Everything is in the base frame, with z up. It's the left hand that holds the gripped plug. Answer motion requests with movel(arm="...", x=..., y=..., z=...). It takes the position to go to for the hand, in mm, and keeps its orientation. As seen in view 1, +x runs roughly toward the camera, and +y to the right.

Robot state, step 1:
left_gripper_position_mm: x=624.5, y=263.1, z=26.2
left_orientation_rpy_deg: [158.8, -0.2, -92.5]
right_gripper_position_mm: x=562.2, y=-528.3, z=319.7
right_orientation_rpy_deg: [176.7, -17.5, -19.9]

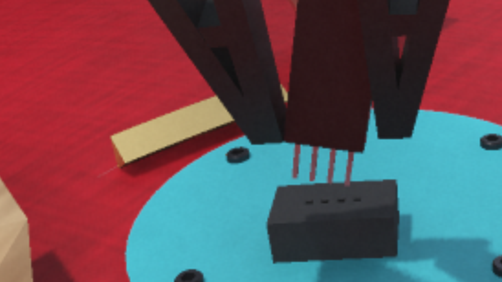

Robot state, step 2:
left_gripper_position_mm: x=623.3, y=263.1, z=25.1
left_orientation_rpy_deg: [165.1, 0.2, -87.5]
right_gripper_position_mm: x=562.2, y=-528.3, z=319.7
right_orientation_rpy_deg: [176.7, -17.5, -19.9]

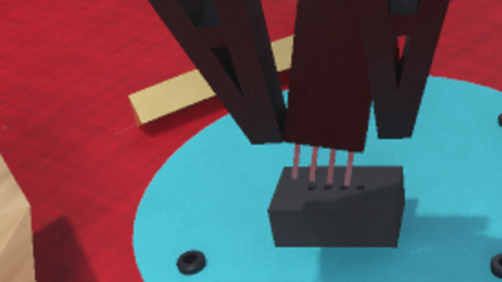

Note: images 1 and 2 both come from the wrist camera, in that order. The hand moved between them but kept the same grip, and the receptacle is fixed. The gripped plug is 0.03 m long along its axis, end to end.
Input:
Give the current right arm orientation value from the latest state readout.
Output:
[176.7, -17.5, -19.9]
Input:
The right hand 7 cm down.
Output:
movel(arm="right", x=562.2, y=-528.3, z=249.7)
